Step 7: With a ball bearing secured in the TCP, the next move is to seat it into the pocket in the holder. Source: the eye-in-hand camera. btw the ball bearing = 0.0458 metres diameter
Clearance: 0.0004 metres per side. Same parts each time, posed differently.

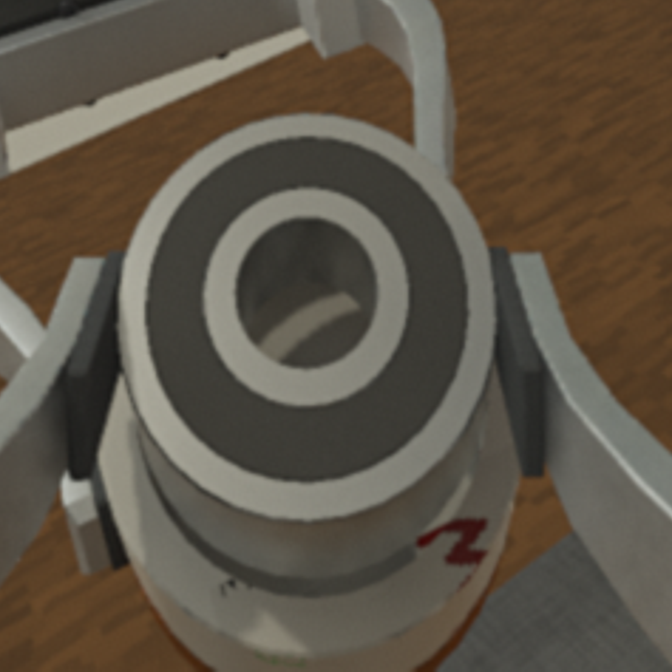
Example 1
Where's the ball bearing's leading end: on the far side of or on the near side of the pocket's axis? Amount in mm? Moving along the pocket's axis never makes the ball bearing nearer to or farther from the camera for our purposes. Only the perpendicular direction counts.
0.0 mm
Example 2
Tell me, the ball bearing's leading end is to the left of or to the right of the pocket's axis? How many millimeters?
0.0 mm
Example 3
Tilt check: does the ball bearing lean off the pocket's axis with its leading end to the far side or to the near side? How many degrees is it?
0°
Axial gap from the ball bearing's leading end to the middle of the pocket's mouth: 5.3 mm

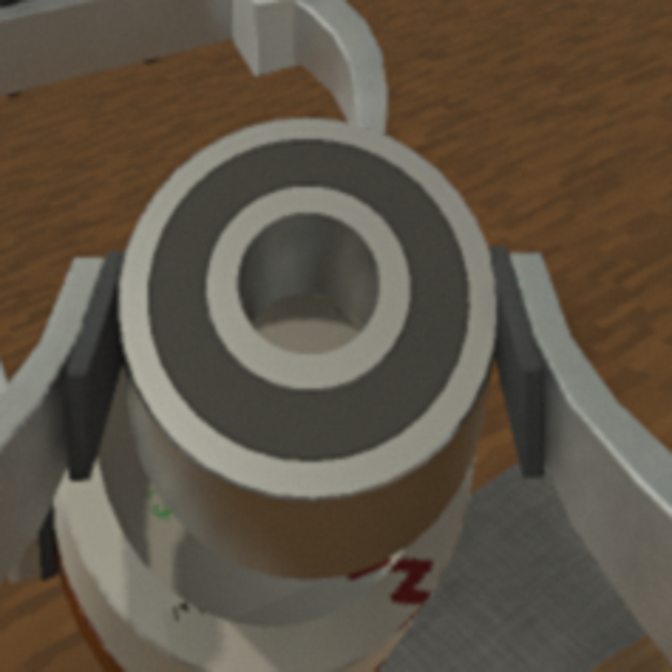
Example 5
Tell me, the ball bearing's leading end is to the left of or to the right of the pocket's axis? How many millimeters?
3.0 mm right
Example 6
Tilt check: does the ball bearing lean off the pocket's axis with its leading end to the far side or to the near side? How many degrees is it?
4° to the near side
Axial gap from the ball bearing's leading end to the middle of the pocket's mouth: 13.2 mm

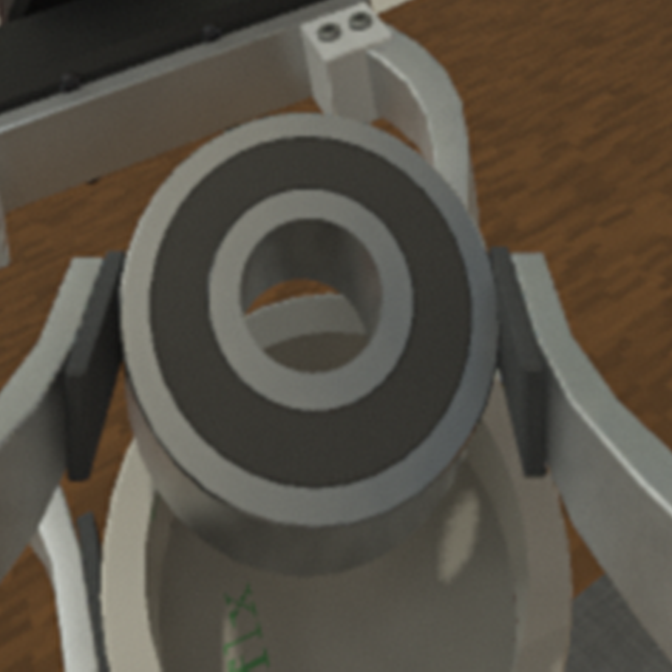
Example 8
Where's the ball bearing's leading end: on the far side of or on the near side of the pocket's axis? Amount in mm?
17.3 mm to the far side
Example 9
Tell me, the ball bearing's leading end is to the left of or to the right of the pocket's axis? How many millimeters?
2.9 mm left
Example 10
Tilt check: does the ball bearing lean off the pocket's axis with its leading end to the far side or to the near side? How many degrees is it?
2° to the far side
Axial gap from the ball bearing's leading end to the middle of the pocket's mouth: 9.6 mm
